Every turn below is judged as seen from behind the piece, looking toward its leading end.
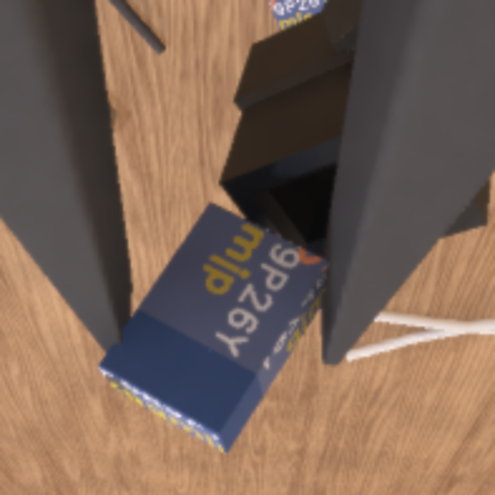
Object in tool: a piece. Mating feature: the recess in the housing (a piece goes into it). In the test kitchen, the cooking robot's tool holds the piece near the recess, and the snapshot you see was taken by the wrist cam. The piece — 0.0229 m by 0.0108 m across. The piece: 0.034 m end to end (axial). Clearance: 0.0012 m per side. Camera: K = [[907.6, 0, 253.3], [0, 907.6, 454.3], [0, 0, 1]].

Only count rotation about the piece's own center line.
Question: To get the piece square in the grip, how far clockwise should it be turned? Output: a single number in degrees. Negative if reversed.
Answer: +9
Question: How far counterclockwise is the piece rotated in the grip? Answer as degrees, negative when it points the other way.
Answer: +9
